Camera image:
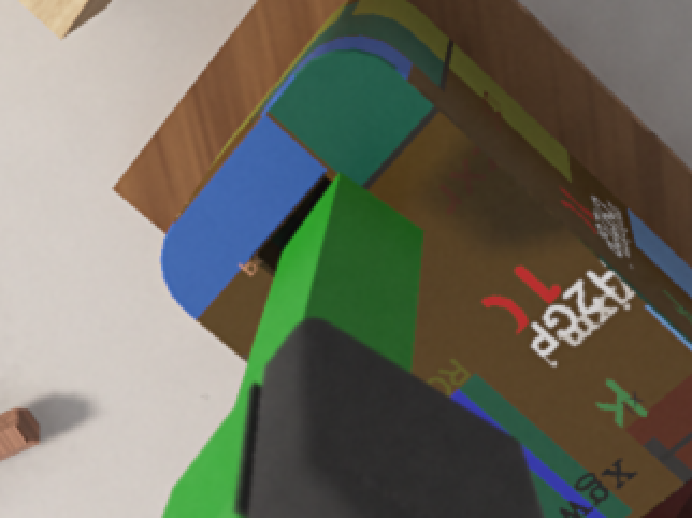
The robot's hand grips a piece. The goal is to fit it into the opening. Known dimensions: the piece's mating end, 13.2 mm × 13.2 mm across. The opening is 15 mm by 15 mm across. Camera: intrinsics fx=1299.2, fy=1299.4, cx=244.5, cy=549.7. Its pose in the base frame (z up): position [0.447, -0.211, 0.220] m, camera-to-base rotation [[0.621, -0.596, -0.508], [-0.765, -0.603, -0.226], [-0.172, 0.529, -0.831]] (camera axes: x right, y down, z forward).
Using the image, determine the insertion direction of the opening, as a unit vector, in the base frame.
[0.00, 0.00, -1.00]
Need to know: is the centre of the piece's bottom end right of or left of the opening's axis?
right
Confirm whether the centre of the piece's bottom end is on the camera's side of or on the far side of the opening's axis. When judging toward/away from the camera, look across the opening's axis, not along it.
camera's side
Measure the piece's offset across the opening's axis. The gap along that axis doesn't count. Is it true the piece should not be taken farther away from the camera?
No
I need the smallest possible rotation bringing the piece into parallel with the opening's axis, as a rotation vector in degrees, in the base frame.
[-3, 1, 0]
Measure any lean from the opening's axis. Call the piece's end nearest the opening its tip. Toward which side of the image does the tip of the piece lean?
Left
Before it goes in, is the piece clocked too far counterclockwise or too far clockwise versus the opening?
counterclockwise
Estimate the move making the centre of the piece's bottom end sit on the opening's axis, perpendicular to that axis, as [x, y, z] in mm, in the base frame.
[-6.4, -0.4, 0.0]
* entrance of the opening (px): (330,253)
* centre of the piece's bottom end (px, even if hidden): (352,239)
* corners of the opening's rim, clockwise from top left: (325,177), (407,250), (335,325), (255,256)
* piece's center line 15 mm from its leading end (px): (343,286)
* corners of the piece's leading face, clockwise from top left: (341,175), (418,229), (363,300), (288,249)
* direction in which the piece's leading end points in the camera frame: [0.14, -0.57, 0.81]
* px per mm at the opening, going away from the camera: 6.9
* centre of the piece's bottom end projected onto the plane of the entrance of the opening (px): (359,218)
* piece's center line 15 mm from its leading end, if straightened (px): (339,280)
